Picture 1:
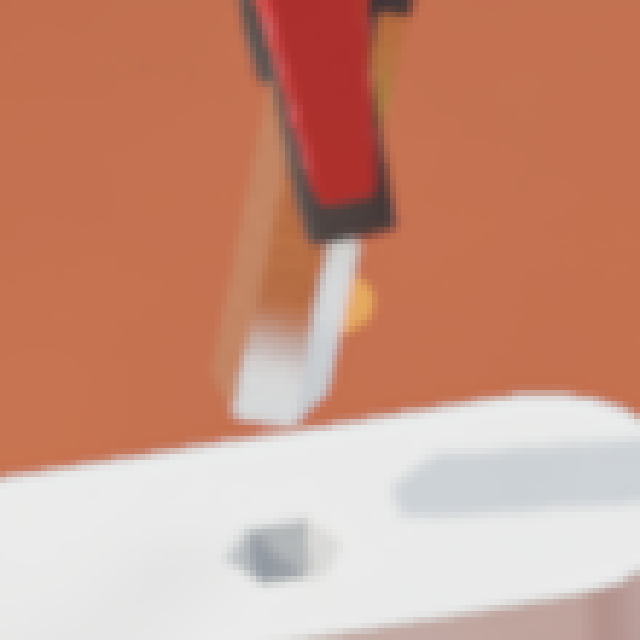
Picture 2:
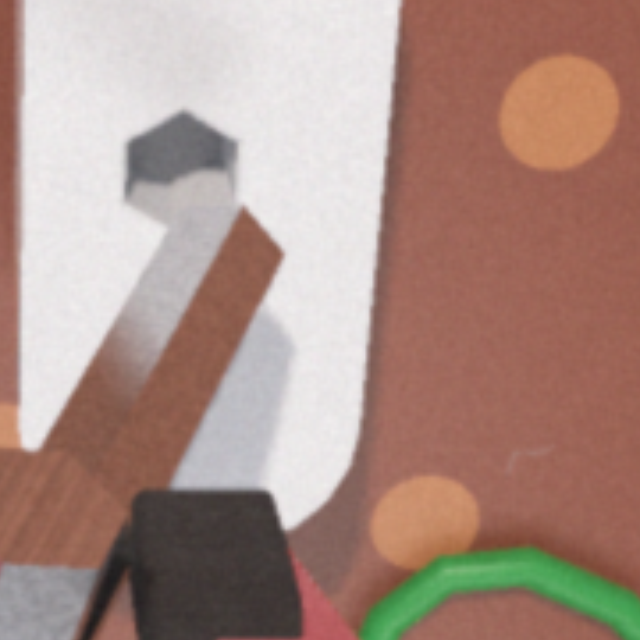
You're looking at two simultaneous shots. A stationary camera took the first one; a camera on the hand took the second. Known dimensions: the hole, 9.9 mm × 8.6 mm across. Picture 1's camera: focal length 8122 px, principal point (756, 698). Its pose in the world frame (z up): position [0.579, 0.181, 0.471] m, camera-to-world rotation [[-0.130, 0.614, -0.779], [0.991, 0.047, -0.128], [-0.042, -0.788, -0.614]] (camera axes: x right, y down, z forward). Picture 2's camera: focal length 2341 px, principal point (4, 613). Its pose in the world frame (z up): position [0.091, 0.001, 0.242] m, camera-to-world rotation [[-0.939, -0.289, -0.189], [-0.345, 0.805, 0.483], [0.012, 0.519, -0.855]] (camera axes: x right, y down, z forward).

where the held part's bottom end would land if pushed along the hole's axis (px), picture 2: (206, 176)

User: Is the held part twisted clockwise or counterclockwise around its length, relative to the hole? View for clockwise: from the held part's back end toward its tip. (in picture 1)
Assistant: clockwise

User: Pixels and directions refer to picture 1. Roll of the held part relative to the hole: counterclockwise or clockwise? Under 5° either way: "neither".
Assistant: clockwise
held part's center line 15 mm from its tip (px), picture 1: (290, 275)
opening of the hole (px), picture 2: (181, 175)
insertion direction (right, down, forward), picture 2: [-0.01, -0.52, 0.85]
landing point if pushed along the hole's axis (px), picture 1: (282, 534)
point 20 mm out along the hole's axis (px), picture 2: (203, 278)

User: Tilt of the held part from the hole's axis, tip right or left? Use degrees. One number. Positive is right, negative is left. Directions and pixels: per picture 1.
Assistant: -10
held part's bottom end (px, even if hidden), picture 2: (224, 253)
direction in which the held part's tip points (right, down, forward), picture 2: [0.33, -0.60, 0.73]

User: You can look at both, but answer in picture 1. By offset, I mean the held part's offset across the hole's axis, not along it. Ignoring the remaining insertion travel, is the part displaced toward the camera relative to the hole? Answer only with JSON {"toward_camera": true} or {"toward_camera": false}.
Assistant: {"toward_camera": false}

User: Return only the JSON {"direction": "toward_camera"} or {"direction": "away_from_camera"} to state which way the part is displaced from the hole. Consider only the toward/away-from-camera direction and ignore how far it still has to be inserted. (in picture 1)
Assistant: {"direction": "away_from_camera"}
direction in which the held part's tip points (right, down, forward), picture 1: [-0.17, 0.55, 0.82]
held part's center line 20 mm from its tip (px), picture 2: (143, 403)
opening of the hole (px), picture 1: (285, 548)
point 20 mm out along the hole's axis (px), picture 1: (266, 351)
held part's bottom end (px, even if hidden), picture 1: (267, 384)

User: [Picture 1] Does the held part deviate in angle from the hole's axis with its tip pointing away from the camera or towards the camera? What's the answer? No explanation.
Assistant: away

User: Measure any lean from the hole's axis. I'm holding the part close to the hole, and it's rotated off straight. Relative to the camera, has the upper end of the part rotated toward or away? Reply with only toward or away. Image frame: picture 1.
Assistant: toward
